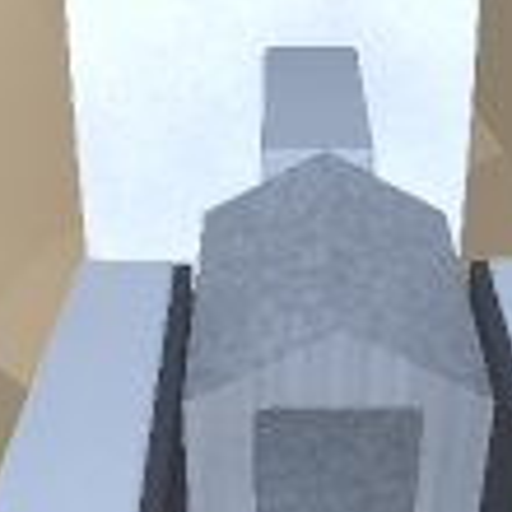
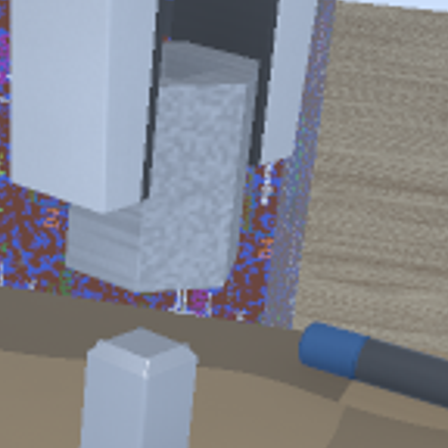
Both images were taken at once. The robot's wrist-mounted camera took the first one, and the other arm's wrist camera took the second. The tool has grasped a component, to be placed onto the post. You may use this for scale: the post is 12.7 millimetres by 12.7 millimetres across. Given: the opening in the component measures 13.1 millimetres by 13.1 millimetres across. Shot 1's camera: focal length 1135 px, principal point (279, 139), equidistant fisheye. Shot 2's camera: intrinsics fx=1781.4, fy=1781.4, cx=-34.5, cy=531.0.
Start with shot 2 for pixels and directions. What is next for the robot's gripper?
It's lined up and straight, so slide it straight on.

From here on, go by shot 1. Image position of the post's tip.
(317, 207)

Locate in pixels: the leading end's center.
(323, 270)

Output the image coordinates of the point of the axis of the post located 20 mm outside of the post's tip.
(323, 308)

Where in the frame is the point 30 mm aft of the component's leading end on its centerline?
(336, 469)

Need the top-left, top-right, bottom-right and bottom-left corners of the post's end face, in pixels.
(270, 165), (366, 165), (362, 247), (270, 247)

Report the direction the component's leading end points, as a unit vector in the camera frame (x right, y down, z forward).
[0.00, -0.43, 0.90]

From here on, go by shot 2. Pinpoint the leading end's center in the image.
(151, 262)

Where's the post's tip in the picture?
(143, 342)

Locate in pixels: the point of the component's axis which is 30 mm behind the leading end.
(170, 64)

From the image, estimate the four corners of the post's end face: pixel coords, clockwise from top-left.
(95, 341), (140, 324), (191, 344), (147, 362)

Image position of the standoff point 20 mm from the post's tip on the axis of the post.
(155, 219)

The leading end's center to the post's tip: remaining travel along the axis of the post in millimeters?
13 mm

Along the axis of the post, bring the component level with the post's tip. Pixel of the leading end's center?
(144, 342)

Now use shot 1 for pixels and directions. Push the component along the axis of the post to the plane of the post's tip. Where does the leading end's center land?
(319, 207)
